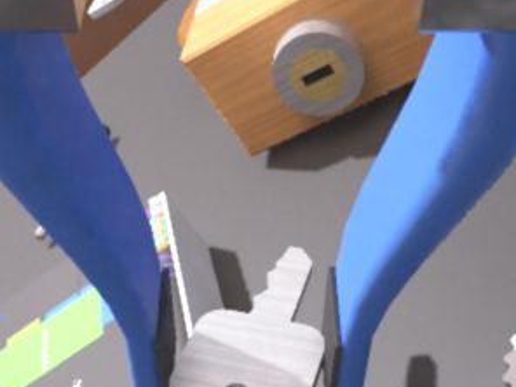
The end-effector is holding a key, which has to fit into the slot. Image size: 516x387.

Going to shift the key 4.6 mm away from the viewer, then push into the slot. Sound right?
Not yet. Tilt the key's rear end 10° to the right and 2° away from the viewer, pivoting on its tip. Turn it 32° anticlockwise, as seen from its rear end. Then make that move, and guide it straight in.
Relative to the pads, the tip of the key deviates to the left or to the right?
Right
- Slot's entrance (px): (317, 75)
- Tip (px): (295, 253)
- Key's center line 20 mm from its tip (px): (264, 330)
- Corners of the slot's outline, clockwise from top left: (300, 77), (329, 63), (335, 73), (306, 87)
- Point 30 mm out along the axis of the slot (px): (307, 153)
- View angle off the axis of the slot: 31°
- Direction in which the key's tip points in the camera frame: [0.28, -0.71, 0.65]
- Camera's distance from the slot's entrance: 20.5 cm
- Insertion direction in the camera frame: [0.12, -0.76, 0.64]
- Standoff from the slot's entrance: 65.6 mm
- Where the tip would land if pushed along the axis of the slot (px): (321, 57)
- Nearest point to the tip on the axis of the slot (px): (291, 272)
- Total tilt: 10°
